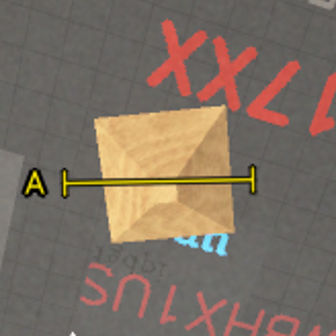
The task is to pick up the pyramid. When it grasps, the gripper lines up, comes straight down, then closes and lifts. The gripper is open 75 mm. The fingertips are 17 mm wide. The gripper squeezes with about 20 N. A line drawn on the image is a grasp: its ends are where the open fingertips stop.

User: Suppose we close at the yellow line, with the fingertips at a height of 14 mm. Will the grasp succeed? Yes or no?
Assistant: No
